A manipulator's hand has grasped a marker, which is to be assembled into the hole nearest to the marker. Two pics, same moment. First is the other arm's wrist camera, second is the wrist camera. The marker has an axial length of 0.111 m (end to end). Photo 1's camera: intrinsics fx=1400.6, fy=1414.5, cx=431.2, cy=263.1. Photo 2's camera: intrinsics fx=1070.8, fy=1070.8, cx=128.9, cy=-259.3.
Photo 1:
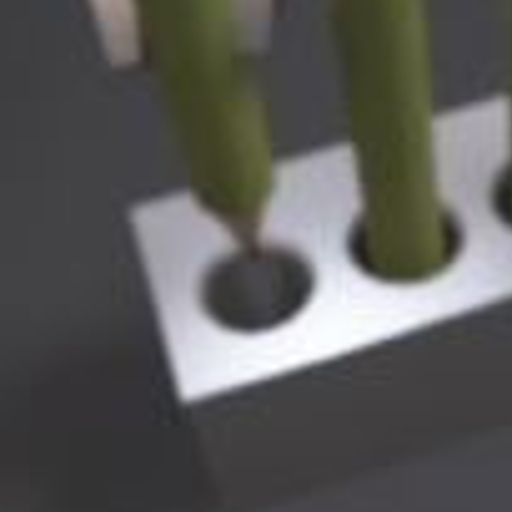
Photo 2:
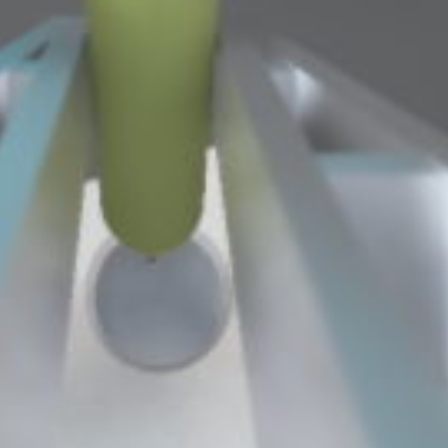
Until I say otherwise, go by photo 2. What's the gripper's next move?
It's lined up and straight, so slide it straight in.
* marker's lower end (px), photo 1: (252, 255)
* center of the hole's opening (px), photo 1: (256, 284)
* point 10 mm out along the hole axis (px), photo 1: (245, 241)
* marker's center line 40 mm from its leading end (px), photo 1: (195, 44)
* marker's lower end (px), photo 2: (152, 257)
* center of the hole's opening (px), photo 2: (158, 290)
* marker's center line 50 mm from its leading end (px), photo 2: (151, 12)
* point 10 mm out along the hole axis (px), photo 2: (158, 256)
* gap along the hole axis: 7.8 mm
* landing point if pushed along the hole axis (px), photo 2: (152, 283)
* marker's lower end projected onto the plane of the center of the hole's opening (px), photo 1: (261, 288)
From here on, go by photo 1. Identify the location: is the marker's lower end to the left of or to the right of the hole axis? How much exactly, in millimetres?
right, 0.5 mm
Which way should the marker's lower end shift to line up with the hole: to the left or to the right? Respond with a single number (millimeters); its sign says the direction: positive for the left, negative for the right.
+0.5
